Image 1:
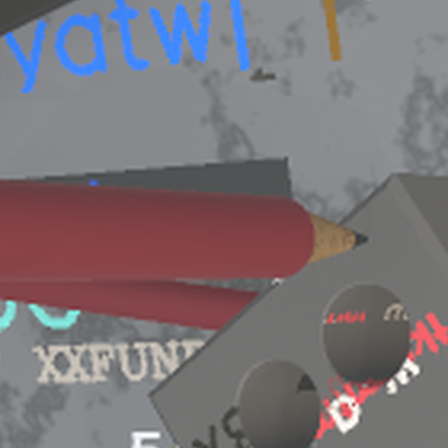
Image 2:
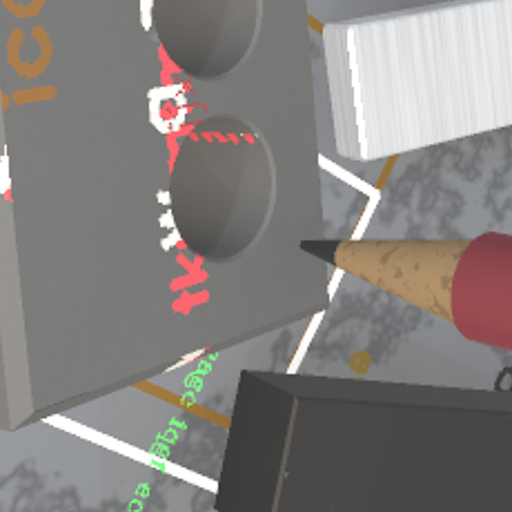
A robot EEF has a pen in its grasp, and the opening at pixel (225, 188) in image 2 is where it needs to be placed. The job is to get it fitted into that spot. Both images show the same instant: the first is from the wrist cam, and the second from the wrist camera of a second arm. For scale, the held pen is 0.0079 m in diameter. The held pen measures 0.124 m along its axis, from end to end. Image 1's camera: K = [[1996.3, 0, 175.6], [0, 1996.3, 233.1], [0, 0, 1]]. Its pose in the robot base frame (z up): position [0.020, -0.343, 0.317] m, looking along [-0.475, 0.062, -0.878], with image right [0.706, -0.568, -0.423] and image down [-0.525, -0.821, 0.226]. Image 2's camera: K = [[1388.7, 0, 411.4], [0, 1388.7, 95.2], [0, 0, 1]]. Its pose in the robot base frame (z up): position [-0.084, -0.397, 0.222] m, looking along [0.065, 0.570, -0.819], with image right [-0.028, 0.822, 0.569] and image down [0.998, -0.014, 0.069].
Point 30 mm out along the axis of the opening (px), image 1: [188, 344]
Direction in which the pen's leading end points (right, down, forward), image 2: [-0.76, -0.09, 0.64]
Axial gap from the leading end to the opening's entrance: 0 mm
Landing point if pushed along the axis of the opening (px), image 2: [301, 244]
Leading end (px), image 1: [364, 239]
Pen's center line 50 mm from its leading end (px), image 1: [88, 232]
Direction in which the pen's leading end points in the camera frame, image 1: [0.53, 0.01, 0.85]
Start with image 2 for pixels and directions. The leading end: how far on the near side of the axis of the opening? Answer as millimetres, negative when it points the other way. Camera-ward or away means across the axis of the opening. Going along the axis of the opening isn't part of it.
-9
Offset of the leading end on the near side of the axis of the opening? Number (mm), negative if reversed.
-9
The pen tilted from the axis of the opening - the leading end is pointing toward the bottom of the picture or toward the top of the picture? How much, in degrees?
Up, 5°
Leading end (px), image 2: [303, 244]
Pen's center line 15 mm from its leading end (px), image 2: [450, 278]
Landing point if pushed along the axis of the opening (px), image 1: [365, 239]
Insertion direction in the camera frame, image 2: [-0.80, -0.01, 0.60]
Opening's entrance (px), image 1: [364, 335]
